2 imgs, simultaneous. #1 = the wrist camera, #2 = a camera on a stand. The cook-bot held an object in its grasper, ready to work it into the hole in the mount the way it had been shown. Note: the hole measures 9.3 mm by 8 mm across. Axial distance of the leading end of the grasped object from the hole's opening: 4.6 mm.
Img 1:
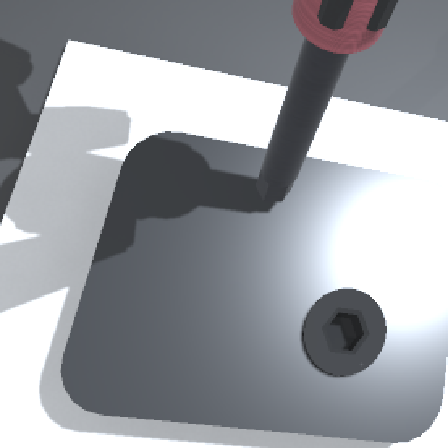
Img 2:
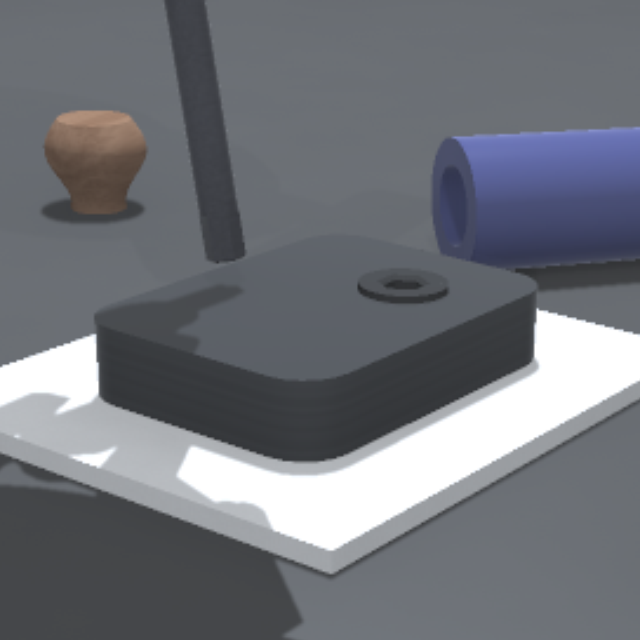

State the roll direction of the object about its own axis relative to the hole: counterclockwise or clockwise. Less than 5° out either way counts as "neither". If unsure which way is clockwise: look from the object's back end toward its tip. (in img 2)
counterclockwise
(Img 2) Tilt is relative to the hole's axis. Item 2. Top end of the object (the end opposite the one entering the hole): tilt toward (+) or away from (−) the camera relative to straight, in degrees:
-7°
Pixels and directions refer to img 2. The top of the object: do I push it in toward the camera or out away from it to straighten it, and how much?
In toward the camera, 7 degrees
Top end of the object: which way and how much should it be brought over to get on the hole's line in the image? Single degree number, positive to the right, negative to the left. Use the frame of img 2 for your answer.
8°
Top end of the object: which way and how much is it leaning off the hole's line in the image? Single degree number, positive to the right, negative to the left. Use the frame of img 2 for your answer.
-8°
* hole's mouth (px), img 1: [345, 331]
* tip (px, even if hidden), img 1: [273, 187]
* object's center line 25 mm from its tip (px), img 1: [291, 140]
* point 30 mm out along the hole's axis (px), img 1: [373, 319]
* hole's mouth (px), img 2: [403, 282]
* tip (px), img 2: [226, 259]
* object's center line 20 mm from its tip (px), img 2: [211, 164]
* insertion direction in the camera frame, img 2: [-0.03, 0.90, 0.44]
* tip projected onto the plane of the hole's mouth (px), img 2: [227, 280]
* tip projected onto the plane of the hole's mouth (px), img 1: [271, 192]
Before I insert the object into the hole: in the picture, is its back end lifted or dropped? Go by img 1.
Lifted
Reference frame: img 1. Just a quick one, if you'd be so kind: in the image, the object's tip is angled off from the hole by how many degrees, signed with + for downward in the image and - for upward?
+11°
